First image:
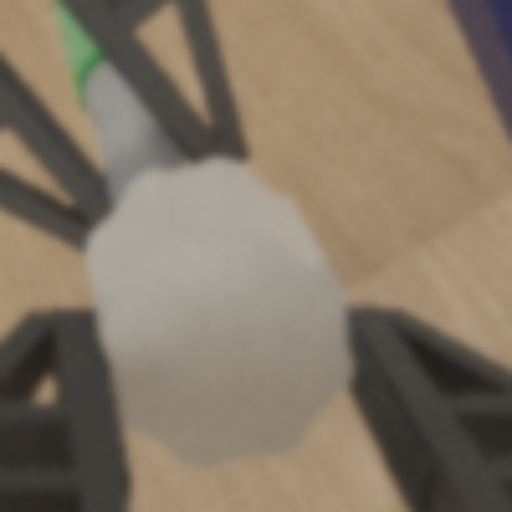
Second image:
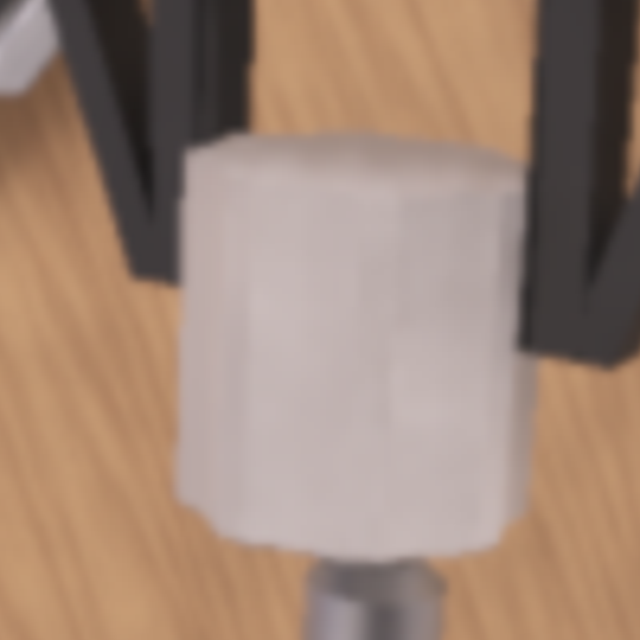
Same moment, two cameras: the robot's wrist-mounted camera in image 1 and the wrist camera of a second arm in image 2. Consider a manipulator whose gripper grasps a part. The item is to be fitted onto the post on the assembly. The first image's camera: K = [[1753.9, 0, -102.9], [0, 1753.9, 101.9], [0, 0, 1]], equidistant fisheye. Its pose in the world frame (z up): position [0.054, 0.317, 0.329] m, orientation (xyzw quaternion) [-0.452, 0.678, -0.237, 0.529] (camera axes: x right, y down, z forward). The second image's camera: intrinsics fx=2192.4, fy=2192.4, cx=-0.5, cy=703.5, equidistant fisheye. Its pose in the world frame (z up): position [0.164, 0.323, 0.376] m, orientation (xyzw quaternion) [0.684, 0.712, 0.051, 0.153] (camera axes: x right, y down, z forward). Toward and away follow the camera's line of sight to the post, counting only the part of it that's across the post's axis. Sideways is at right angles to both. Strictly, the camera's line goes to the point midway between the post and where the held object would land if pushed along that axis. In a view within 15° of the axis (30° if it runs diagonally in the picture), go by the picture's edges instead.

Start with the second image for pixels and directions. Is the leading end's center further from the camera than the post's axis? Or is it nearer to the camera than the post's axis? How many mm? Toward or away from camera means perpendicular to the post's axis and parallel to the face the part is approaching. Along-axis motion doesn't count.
Nearer, 0.4 mm

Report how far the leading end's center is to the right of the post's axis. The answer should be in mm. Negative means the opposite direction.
-1.7
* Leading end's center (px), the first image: (198,266)
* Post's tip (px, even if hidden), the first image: (179,267)
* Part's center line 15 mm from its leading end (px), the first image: (222,331)
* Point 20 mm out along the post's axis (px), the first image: (209,356)
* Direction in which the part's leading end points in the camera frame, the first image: [0.04, -0.25, 0.97]
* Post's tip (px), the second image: (377,552)
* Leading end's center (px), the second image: (351,504)
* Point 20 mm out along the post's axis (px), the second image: (397,204)
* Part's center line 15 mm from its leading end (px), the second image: (365,242)
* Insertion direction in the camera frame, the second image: [0.00, 0.91, 0.41]
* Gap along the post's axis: 2.9 mm
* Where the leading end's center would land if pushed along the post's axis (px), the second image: (348,552)
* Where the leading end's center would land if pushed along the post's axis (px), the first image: (193,255)
